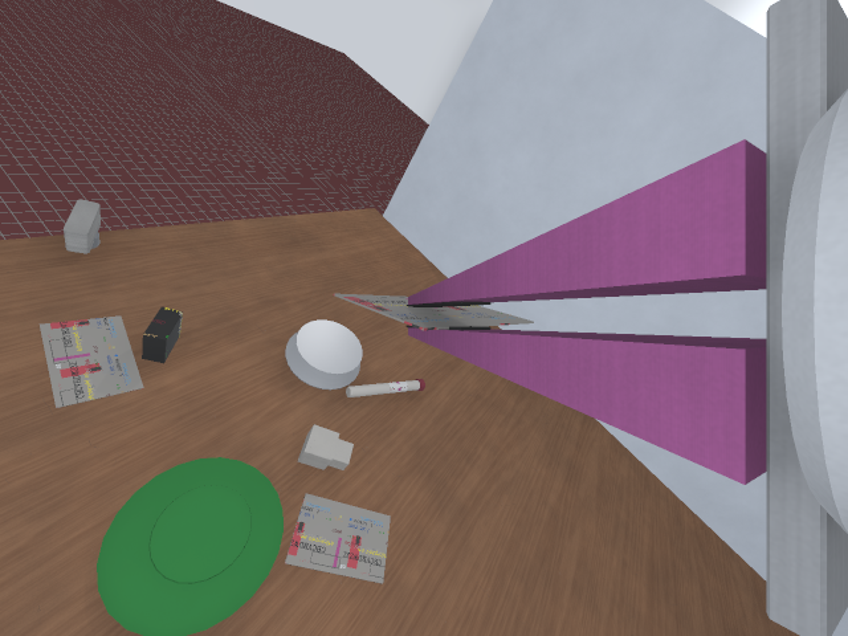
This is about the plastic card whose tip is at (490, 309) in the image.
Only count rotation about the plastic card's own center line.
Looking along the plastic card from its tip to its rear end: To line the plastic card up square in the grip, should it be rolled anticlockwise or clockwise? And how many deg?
15.0 deg clockwise
